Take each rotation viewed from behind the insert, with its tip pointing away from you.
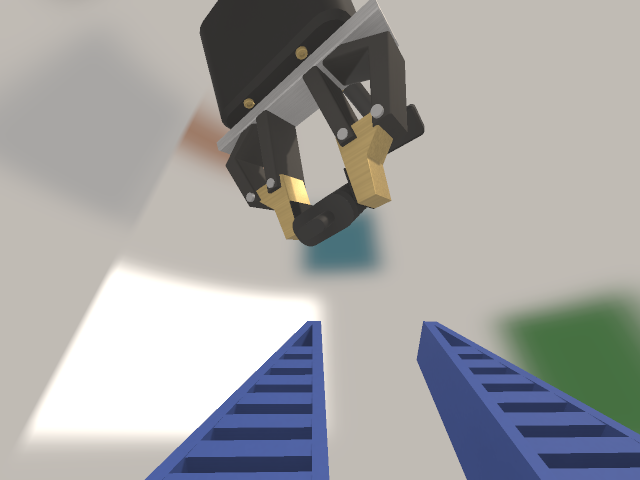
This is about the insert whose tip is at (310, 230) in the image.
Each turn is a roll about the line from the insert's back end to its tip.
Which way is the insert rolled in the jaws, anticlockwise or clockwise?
clockwise
